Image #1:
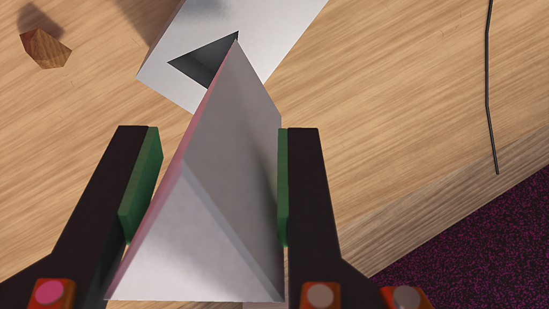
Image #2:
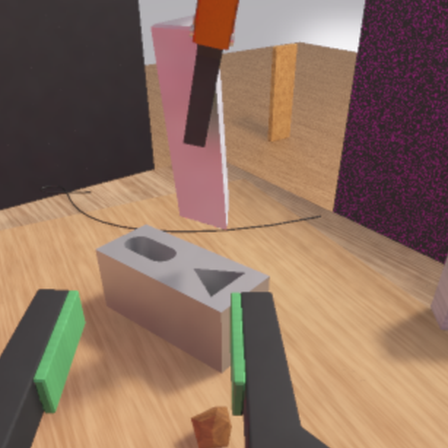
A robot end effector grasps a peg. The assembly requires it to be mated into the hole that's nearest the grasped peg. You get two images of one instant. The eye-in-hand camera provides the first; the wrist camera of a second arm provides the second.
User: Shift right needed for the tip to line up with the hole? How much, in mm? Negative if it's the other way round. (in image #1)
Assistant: -10.2

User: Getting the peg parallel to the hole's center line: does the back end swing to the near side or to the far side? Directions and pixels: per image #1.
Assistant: Far side

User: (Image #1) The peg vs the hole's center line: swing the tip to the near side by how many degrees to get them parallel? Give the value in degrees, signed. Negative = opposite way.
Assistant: 3

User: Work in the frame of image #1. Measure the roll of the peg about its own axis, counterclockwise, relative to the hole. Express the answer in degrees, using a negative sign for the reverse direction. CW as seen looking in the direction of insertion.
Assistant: 37

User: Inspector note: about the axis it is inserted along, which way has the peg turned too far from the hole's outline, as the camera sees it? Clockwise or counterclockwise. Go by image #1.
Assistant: counterclockwise

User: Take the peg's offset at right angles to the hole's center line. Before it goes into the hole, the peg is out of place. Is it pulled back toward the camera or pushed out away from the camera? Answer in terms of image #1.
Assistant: Pulled back

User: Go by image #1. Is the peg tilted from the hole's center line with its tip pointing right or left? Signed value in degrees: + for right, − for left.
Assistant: 7
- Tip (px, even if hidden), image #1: [237, 90]
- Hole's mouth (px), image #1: [212, 66]
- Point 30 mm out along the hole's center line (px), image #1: [211, 88]
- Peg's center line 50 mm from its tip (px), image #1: [223, 139]
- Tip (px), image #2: [211, 216]
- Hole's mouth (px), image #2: [216, 278]
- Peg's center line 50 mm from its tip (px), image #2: [204, 138]
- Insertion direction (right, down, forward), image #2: [0.02, 0.78, 0.62]
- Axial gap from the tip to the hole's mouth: 40.5 mm
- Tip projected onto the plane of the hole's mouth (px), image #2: [212, 270]
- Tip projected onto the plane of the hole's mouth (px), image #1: [233, 60]

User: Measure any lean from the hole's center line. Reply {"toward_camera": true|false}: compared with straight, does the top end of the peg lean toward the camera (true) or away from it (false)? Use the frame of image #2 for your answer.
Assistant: {"toward_camera": true}

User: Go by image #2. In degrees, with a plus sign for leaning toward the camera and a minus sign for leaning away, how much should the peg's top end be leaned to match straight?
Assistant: -7°
